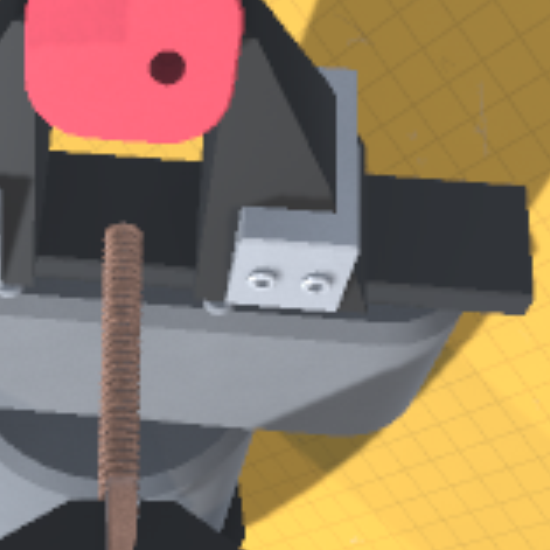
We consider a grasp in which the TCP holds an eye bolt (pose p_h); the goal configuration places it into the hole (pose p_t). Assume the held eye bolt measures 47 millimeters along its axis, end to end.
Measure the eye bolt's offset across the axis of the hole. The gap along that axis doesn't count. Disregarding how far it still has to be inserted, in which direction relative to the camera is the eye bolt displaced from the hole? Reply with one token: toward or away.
away

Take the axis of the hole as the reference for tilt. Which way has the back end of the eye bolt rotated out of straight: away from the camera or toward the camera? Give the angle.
Away from the camera, 21°

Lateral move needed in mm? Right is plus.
3.6 mm

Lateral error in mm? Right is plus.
-3.6 mm

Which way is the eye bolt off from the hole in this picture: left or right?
left

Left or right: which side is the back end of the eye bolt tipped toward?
Right

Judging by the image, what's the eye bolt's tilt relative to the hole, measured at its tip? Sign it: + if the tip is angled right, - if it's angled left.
-3°

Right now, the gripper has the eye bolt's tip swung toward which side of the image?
Left
